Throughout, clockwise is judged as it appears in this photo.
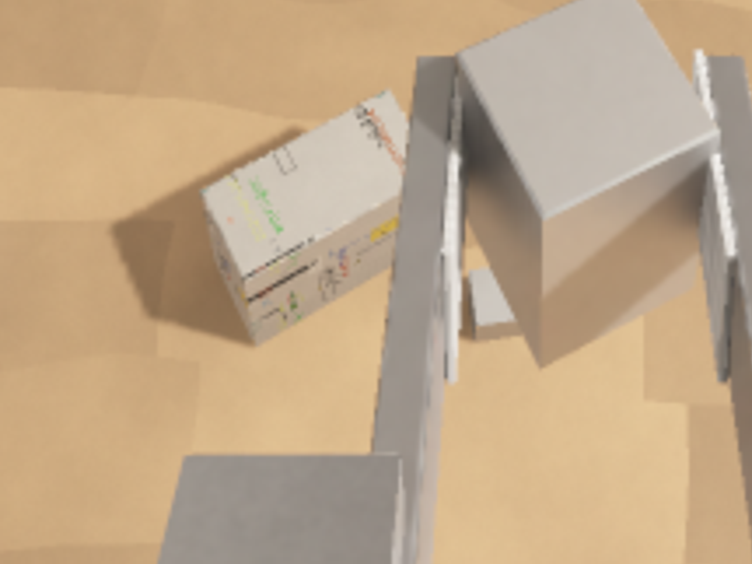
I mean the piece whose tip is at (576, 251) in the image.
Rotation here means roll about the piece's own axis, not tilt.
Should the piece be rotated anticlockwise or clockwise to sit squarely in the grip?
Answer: clockwise
